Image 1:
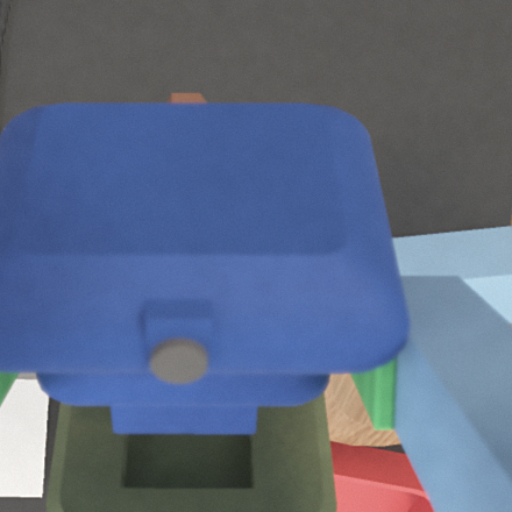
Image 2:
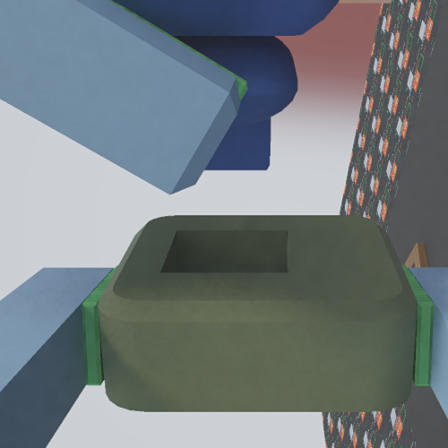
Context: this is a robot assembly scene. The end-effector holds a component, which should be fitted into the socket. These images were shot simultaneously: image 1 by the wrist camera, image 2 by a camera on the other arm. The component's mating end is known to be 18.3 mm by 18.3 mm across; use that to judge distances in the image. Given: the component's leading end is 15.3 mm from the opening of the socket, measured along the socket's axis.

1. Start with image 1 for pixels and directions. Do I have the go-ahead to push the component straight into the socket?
Not yet. Move the component 2 mm further from the camera. Then slide it straight in.
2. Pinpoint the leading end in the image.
[185, 380]
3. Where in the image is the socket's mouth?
[188, 432]
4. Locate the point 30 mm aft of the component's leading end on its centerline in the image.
[182, 216]
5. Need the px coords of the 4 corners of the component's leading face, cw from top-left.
[126, 332], [247, 332], [251, 433], [117, 433]
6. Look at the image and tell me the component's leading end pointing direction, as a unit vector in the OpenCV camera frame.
[0.01, 0.75, 0.66]
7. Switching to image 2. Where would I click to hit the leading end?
[210, 156]
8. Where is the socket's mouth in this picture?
[228, 249]
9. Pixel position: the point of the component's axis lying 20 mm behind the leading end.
[206, 20]
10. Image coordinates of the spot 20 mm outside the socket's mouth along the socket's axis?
[225, 126]
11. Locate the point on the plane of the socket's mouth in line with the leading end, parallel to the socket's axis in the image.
[213, 249]
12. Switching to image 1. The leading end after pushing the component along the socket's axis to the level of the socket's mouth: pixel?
[186, 446]
